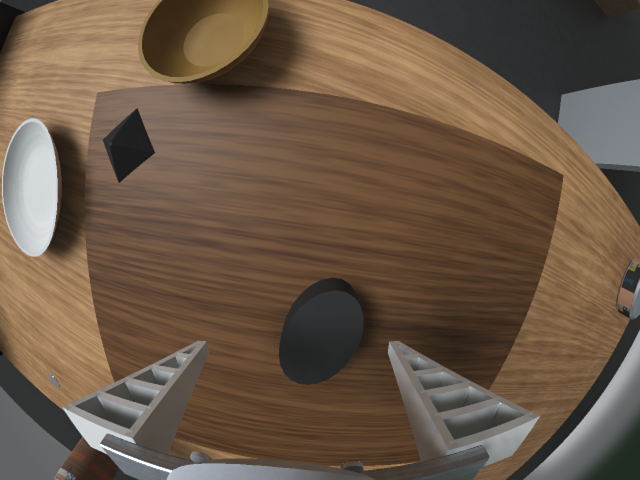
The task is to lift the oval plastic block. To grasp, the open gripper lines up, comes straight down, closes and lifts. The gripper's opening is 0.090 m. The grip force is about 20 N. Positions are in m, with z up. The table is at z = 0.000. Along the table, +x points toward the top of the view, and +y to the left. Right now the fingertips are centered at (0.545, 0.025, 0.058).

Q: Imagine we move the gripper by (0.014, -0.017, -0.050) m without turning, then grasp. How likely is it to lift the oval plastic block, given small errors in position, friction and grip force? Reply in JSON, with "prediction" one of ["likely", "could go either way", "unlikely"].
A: {"prediction": "unlikely"}
